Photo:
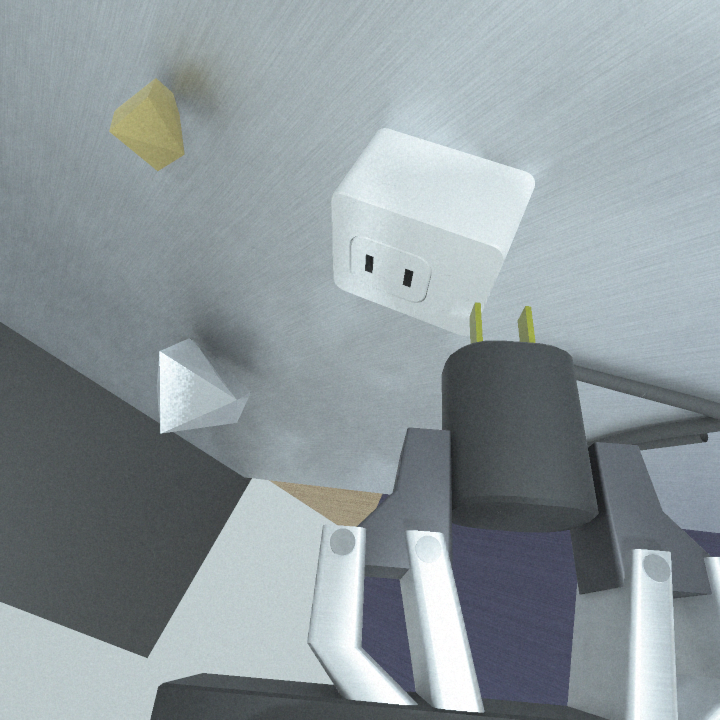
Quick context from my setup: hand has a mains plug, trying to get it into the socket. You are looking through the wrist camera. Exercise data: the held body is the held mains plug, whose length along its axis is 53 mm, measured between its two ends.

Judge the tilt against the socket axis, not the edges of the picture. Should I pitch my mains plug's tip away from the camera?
No.
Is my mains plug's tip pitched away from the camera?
Yes.
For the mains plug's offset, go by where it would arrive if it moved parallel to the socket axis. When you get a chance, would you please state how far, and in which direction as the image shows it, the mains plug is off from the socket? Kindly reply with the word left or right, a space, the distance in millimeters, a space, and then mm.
right 33 mm
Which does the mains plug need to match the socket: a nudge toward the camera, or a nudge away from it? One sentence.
It needs a nudge away from the camera.
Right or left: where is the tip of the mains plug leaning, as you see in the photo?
left
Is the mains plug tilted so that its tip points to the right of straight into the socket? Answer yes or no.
no
